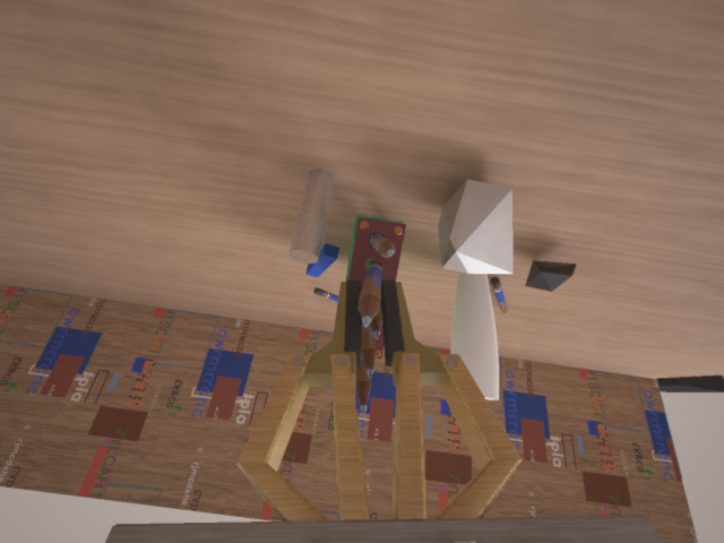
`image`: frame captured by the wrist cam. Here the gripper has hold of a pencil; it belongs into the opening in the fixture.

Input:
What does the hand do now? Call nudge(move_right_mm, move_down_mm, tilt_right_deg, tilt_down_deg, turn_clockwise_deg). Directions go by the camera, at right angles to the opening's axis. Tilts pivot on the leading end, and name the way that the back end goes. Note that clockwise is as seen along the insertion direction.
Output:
nudge(-1.3, 0.7, 5, 0, 0)
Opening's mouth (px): [373, 266]
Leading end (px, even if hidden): [375, 267]
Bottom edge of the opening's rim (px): [373, 273]
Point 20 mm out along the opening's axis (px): [374, 270]
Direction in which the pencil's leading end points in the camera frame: [0.07, -0.16, 0.99]
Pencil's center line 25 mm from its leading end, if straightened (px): [378, 272]
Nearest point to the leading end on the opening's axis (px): [373, 268]
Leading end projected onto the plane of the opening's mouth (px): [374, 265]
